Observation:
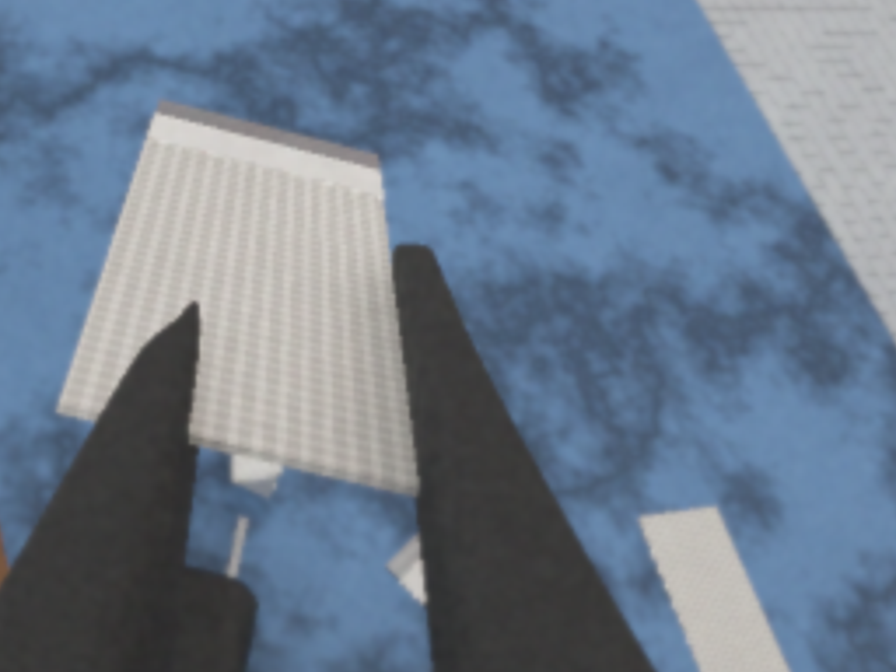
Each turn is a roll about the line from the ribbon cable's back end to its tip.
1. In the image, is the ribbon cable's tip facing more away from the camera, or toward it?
Away

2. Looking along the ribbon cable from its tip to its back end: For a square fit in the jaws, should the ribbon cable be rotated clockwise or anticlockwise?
Clockwise

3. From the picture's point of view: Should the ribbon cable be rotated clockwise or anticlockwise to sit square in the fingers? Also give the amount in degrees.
Anticlockwise, 15 degrees

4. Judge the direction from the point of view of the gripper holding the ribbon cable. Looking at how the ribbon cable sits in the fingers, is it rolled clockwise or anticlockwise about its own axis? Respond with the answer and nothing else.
Clockwise

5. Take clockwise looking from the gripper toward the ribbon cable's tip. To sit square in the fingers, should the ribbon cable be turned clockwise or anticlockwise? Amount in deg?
Anticlockwise, 15 degrees
